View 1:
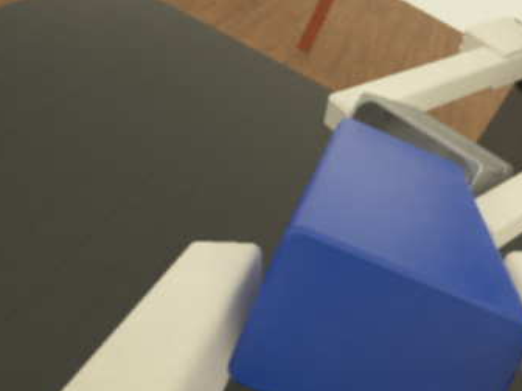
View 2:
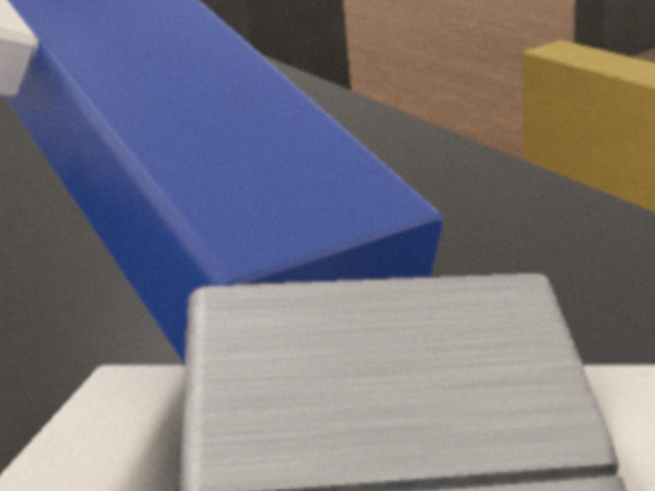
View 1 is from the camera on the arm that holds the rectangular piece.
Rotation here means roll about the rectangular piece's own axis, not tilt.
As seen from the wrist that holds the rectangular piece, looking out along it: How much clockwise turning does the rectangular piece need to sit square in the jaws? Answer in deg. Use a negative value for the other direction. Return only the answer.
-21.8
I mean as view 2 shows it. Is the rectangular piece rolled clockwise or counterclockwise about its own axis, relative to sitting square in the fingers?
counterclockwise
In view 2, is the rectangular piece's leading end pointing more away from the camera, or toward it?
toward
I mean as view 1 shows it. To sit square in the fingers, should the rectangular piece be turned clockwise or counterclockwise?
counterclockwise
